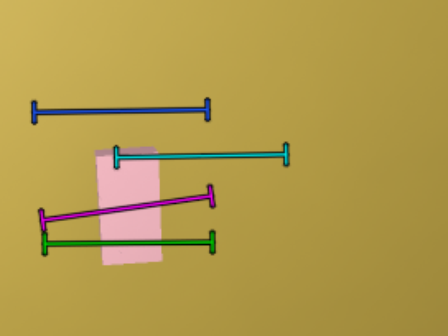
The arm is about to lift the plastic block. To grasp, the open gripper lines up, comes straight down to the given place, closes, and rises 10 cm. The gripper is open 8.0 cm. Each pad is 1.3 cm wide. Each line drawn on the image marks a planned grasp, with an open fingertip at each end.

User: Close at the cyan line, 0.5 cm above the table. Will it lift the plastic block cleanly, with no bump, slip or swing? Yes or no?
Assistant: No
